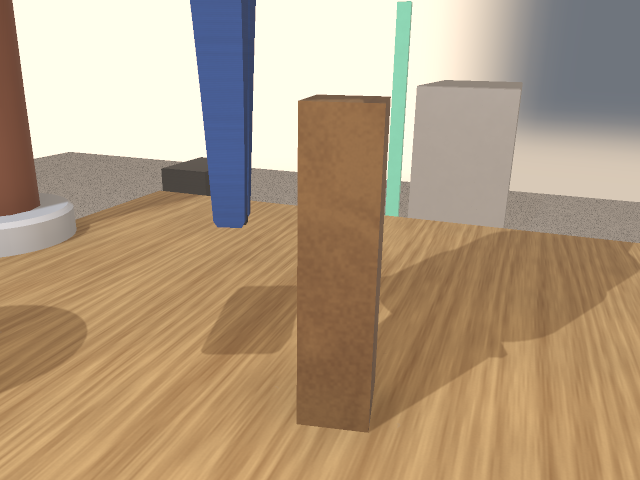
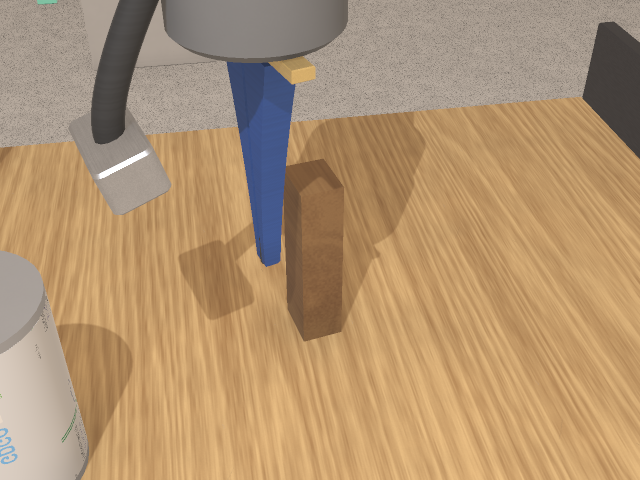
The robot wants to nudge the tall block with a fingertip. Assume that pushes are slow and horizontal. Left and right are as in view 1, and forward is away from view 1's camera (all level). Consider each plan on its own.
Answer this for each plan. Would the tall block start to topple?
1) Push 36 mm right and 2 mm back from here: Yes
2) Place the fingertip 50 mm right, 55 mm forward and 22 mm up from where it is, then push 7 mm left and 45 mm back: Yes
